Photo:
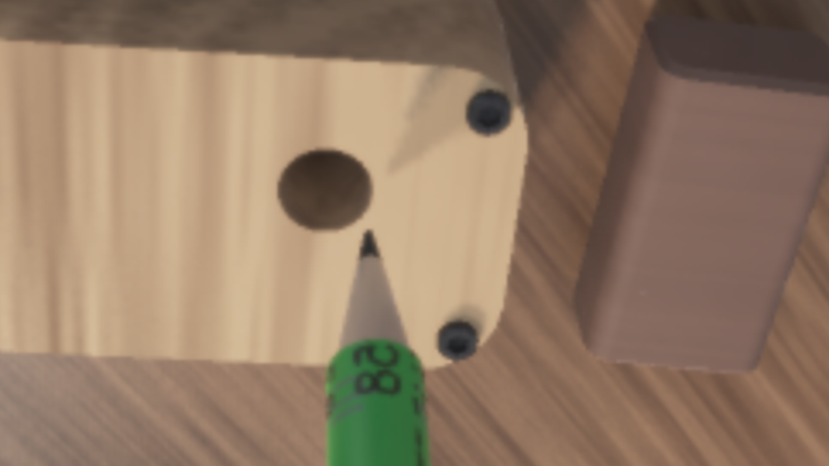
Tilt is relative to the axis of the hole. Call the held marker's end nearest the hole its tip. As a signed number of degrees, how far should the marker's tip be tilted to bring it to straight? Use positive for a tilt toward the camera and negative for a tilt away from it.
-10°

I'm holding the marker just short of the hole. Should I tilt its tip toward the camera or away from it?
Away from the camera.

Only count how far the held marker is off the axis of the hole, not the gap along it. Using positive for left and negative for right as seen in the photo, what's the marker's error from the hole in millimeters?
-5 mm

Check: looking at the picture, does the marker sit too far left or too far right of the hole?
Too far right

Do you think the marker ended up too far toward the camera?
No
